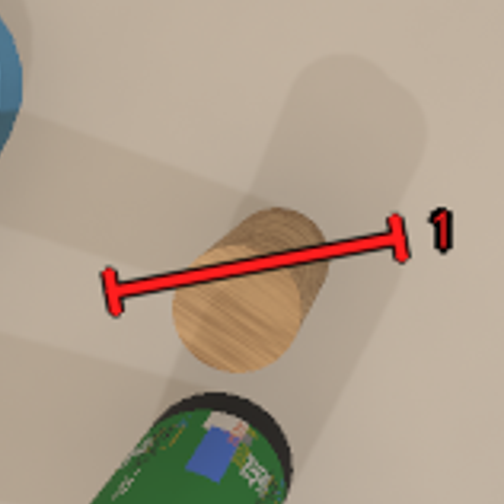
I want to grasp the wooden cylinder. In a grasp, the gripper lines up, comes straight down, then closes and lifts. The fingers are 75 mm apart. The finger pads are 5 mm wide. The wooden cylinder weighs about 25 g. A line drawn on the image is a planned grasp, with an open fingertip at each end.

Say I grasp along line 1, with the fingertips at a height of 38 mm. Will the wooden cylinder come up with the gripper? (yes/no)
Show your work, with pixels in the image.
Open fingertips: (112, 292) and (398, 238)
Way in: clear.
The fingers overlap it by 19 mm from their tips.
Width at the pads: 29 mm
Once gripped, the pads press on it about 20° from head-on.
Weight: about 25 g
Center of mass: (259, 281), 6 mm horizontally from the middle of where it's gripped
The pads can hold that.
Answer: yes
